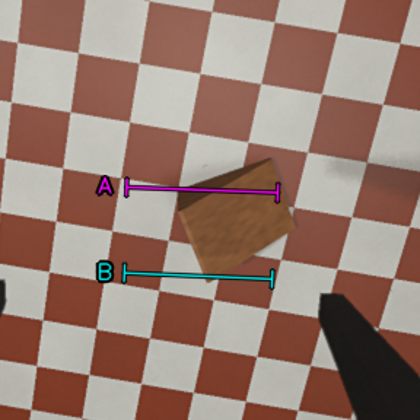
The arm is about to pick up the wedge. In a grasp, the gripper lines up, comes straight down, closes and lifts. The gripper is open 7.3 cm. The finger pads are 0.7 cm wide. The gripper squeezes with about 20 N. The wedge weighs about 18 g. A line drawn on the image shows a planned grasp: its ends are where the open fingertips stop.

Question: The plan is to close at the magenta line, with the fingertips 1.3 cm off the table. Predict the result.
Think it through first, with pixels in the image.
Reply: Open fingertips: (126, 187) and (277, 192)
Way in: clear.
The fingers overlap it by 1.3 cm from their tips.
They meet a corner or a slope.
That's too steep for friction to hold.
Answer: It slips out of the fingers as they lift.
